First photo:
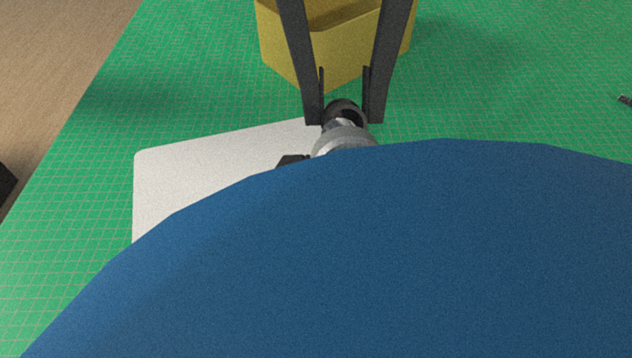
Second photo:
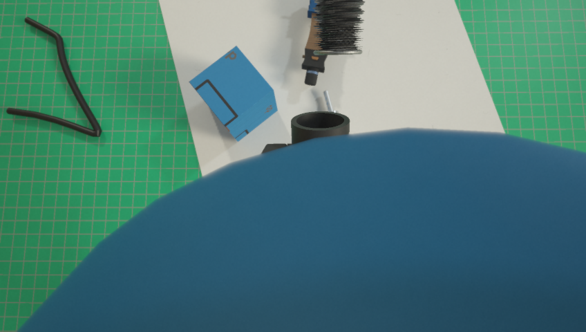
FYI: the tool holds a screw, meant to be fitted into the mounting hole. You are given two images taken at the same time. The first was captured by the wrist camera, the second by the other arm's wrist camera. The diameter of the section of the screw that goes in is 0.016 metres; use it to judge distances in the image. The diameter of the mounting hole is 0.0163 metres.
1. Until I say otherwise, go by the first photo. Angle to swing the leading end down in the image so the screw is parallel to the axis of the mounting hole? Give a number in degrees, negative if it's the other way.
+8
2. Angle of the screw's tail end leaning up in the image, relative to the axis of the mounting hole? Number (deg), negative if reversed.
-8
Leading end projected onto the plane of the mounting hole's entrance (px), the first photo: (334, 128)
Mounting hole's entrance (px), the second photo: (320, 120)
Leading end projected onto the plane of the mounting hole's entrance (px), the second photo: (336, 118)
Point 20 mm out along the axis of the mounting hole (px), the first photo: (352, 132)
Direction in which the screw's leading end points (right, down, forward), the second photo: [0.02, 0.95, 0.31]
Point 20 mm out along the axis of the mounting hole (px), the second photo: (319, 59)
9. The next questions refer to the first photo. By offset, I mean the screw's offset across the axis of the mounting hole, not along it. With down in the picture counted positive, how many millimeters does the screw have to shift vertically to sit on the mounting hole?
-1.1 mm
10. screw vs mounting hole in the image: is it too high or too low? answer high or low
low
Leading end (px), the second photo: (337, 54)
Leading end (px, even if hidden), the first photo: (339, 135)
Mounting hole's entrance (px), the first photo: (346, 126)
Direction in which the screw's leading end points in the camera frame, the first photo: [-0.02, -0.39, 0.92]
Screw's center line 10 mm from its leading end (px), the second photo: (338, 20)
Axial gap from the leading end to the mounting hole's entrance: 21.3 mm
